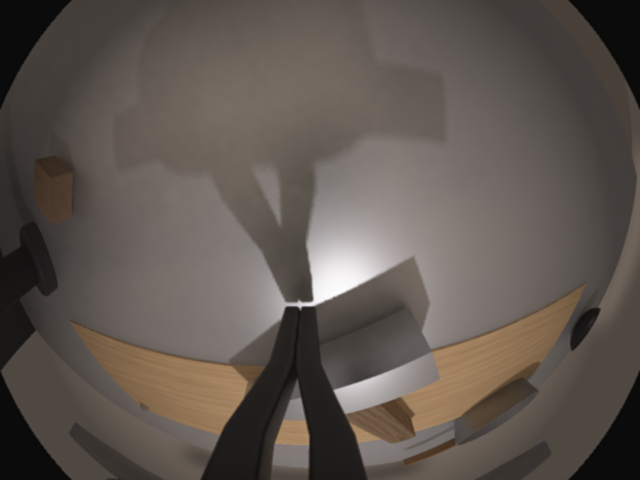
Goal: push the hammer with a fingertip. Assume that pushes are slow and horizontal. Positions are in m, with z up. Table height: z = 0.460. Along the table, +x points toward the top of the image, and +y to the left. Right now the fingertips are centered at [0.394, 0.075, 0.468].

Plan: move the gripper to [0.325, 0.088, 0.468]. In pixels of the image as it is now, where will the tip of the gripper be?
[287, 390]

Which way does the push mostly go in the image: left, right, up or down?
down

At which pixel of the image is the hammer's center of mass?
[344, 383]

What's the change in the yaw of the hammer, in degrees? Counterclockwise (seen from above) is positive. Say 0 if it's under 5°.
25

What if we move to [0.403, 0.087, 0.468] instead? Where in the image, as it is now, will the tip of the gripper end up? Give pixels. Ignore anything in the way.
[273, 300]

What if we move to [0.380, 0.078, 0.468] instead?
[296, 337]

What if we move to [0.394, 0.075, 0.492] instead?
[297, 359]

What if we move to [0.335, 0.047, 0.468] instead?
[351, 382]
